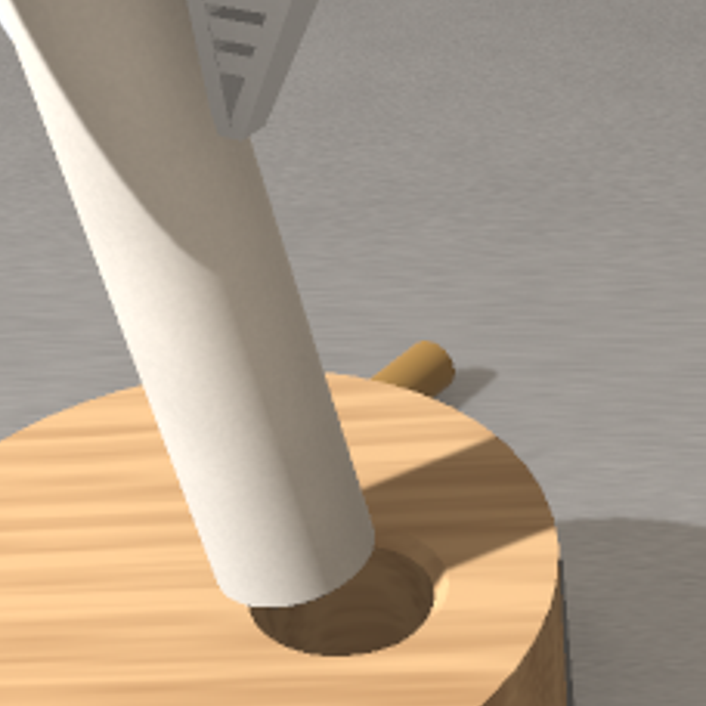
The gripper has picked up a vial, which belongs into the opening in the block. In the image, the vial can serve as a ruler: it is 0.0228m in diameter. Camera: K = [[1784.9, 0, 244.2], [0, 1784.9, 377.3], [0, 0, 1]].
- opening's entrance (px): x=347, y=588
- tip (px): x=296, y=559
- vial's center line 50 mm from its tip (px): x=188, y=246
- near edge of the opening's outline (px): x=356, y=644
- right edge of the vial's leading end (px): x=368, y=539
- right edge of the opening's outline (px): x=432, y=576
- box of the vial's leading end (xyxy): [225, 513, 368, 607]
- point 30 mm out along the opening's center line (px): x=322, y=406
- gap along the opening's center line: 2 mm
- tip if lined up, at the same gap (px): x=345, y=578
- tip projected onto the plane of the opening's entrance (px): x=298, y=569

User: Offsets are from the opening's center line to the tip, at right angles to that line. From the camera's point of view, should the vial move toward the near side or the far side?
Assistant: Toward the near side.

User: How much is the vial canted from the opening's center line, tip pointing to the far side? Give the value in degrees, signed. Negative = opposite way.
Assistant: -3

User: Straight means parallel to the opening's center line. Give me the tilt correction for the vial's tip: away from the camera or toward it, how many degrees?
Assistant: Away from the camera, 3°

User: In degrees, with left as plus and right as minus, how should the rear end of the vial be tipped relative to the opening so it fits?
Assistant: -9°
